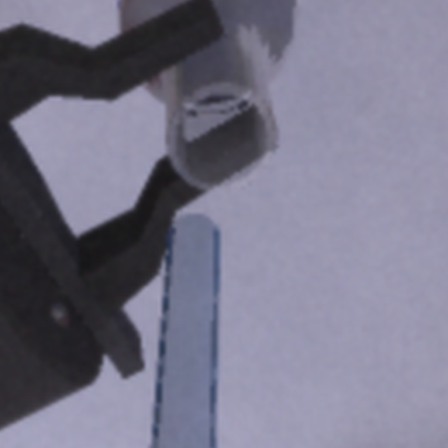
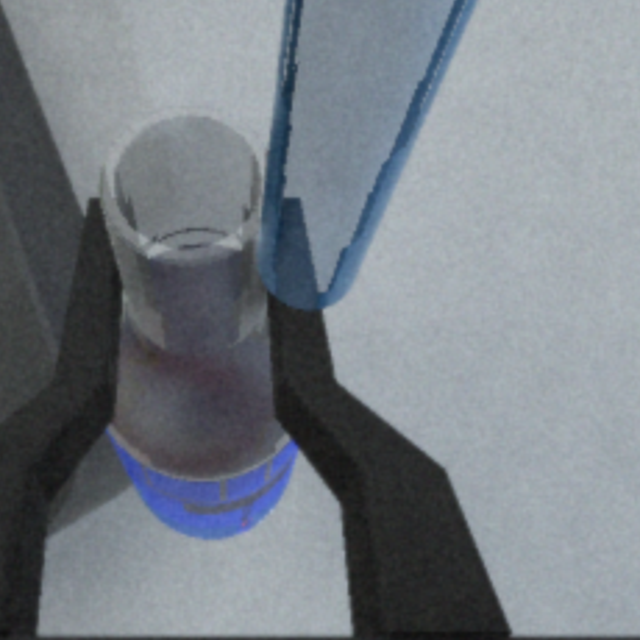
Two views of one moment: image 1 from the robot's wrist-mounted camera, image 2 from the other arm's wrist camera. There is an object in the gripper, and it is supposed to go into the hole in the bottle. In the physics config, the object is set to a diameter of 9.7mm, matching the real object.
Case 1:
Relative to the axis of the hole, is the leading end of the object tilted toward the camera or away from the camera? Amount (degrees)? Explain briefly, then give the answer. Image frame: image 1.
Leading end at x=194, y=237
50 mm back along its center line: x=185, y=418
If it were straight, that would be at x=205, y=407
The difference has a component of 9.1 px away from the camera
At about 5.25 px/mm, that's 9.1 / 5.25 = 1.7 mm
Its rear end leans asin(1.7 / 50) = 2° that way, so its leading end points toward the camera
=> 2° toward
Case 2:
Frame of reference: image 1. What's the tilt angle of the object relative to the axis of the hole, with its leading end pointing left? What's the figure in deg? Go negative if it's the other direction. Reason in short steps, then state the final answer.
Leading end at x=194, y=237
50 mm back along its center line: x=185, y=418
If it were straight, that would be at x=205, y=407
The difference has a component of 21.2 px left
At about 6.67 px/mm, that's 21.2 / 6.67 = 3.2 mm
Its rear end leans asin(3.2 / 50) = 4° that way, so its leading end points right
=> -4
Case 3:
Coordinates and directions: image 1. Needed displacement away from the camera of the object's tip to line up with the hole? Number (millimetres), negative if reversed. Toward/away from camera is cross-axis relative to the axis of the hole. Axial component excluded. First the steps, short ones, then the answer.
Image 1: leading end at x=194, y=237, hole at x=221, y=141
Image 2: leading end at x=307, y=258, hole at x=187, y=178
Let g be the gap along the axis, d the offset away from image 1's camera, and s the offset to the right in image 1
s ≈ -6.4 mm
In image 1 it looks 15.5 mm out along the axis: 0.42 g + 0.91 d + 0.04 s = 15.5
In image 2 it looks -8.6 mm out along the axis: 0.47 g - 0.39 d + 0.79 s = -8.6
Solving: g = 4.9 mm, d = 15.0 mm
=> -15.0
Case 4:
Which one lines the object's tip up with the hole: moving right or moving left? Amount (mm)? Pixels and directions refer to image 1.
6.4 mm right
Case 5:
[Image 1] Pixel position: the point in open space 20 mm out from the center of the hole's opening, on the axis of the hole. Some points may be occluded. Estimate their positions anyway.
x=227, y=195
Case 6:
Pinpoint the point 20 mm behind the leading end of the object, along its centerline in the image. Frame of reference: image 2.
x=330, y=172
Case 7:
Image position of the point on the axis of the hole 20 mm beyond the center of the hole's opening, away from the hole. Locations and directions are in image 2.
x=178, y=73
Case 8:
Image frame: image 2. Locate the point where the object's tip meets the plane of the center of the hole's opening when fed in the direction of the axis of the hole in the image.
x=303, y=278
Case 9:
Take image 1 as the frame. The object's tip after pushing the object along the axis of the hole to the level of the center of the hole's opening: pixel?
x=193, y=224
